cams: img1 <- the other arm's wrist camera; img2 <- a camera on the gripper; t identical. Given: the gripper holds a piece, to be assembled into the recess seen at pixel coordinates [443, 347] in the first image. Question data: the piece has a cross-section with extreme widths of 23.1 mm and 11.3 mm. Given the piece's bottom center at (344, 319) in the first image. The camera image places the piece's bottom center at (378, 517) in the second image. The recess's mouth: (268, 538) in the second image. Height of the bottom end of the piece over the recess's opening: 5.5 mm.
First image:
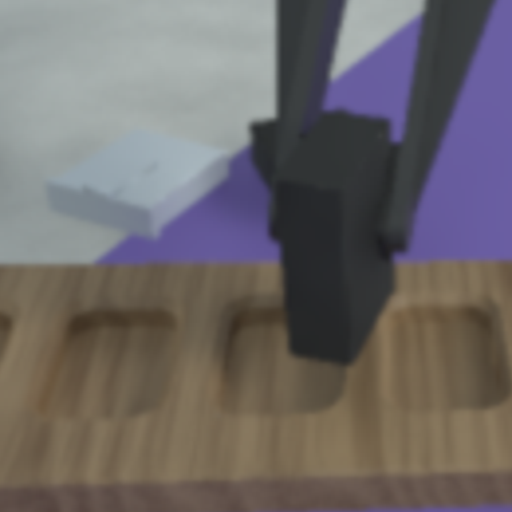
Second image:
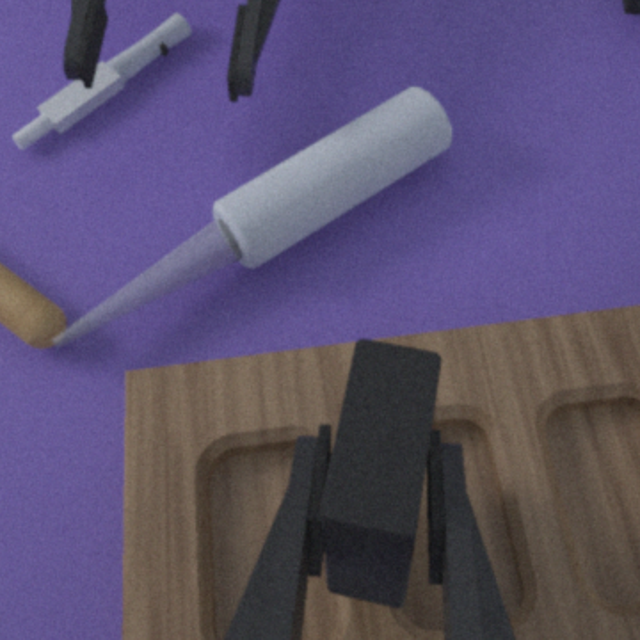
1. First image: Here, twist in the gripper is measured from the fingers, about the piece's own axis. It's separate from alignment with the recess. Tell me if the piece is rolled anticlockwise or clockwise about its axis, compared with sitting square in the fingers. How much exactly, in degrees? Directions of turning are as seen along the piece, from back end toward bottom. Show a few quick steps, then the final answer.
Across its bottom, its midline runs from (312, 314) to (376, 325)
Square in the fingers, that would run from (310, 317) to (377, 322)
So it's rolled about 8° clockwise
So: 8° clockwise
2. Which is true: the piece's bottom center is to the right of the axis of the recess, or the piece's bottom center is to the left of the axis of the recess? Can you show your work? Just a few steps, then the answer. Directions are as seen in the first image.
Bottom at (344, 319), recess at (443, 347)
Gap along the axis ≈ 5.5 mm
Pushed straight in, it lands at (344, 346)
Its miss has a component of 99.2 px to the left
Scale that way ≈ 5.89 px/mm
Offset = 99.2 / 5.89 = 16.8 mm
So: Left
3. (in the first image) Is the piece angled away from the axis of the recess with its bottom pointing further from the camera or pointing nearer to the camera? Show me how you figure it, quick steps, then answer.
If it were straight, the piece would be seen about 55° from end-on
It's seen about 53° from end-on
Its back end leans 55 - 53 = 2° nearer to the camera, so its bottom points further from the camera
So: Further
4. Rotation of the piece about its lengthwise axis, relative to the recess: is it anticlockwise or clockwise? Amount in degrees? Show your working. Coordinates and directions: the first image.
Across its bottom, its midline runs from (312, 314) to (376, 325)
Matched to the recess, that would run from (310, 321) to (377, 318)
So it's rolled about 19° clockwise
So: 19° clockwise
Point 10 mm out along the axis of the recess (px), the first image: (445, 299)
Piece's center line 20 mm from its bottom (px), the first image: (338, 219)
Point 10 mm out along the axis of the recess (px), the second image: (262, 519)
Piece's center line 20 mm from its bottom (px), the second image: (381, 468)
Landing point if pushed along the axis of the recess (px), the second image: (378, 528)
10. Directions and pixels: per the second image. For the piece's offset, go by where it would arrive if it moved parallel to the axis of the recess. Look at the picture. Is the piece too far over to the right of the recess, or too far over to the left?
right
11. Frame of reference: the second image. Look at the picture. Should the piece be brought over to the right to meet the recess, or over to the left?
left
